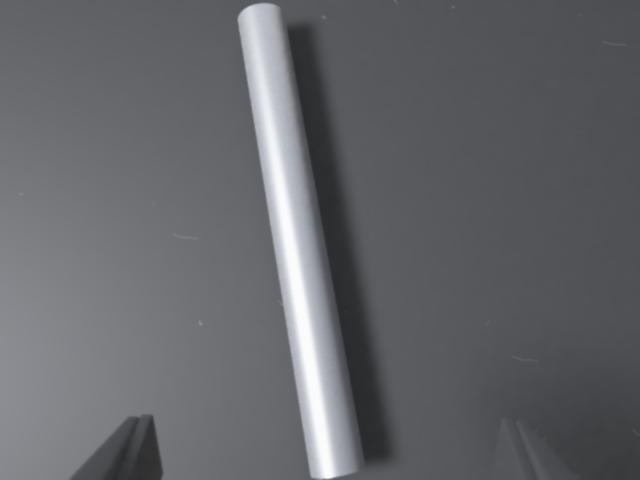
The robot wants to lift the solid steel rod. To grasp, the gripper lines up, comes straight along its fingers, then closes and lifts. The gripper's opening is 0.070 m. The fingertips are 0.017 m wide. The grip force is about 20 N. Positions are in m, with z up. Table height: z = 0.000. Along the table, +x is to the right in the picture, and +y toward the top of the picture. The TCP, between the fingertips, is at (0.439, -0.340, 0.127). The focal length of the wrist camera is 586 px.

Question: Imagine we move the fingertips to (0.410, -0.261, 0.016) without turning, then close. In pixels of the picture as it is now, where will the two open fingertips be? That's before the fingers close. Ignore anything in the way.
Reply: (173, 214) and (339, 215)

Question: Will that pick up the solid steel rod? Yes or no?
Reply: Yes

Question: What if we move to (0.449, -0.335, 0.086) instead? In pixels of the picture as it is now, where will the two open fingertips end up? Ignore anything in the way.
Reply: (237, 406) and (489, 408)
